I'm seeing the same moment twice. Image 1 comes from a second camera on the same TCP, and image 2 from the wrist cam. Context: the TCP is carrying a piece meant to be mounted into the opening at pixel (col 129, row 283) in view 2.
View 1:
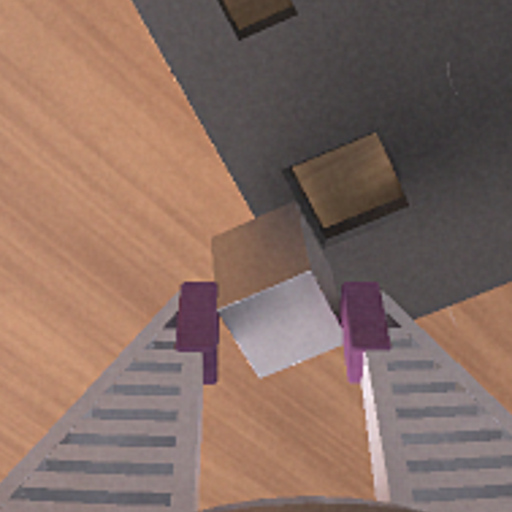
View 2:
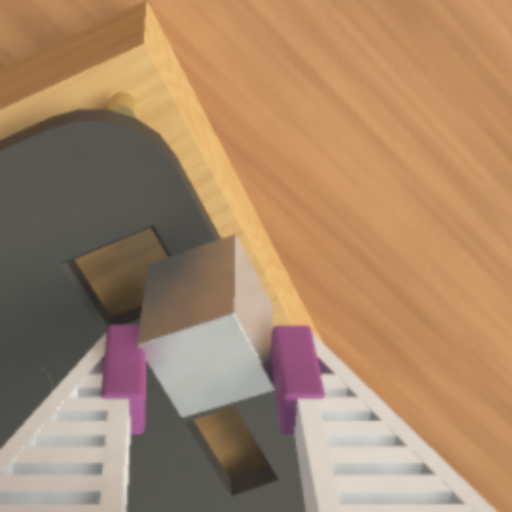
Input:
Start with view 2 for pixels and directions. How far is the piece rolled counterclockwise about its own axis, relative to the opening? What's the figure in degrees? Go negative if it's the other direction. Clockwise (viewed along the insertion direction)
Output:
-0.6

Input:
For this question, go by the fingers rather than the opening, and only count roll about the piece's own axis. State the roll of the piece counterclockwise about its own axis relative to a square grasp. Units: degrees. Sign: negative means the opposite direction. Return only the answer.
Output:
25.3

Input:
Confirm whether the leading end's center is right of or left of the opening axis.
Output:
right

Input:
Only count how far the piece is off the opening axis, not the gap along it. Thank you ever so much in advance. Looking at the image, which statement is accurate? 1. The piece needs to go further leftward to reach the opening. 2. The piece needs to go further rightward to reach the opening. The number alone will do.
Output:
1

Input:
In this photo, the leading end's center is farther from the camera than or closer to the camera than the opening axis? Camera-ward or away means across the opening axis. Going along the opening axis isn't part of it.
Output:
closer
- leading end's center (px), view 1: [271, 253]
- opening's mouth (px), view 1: [350, 191]
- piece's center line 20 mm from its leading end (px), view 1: [283, 323]
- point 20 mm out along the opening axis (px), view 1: [362, 255]
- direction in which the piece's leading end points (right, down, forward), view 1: [-0.07, -0.44, 0.90]
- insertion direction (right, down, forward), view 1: [0.00, -0.47, 0.88]
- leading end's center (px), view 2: [211, 284]
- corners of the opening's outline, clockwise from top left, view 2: [66, 265], [150, 230], [191, 301], [109, 333]
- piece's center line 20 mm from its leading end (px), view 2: [207, 364]
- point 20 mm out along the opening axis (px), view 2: [125, 354]
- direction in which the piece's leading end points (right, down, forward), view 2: [0.07, -0.50, 0.86]
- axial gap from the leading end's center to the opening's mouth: 9.7 mm
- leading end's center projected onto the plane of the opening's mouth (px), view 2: [209, 252]
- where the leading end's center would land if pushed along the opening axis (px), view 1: [270, 222]
